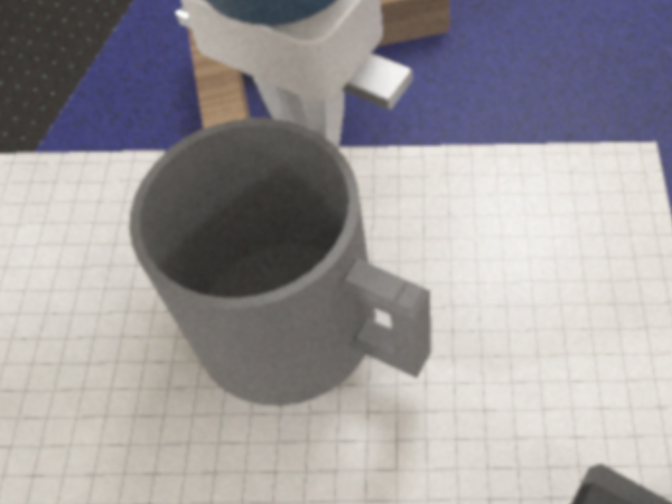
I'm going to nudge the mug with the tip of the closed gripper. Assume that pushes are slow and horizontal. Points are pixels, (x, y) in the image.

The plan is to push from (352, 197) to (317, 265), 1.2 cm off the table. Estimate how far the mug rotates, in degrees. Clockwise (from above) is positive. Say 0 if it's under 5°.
0
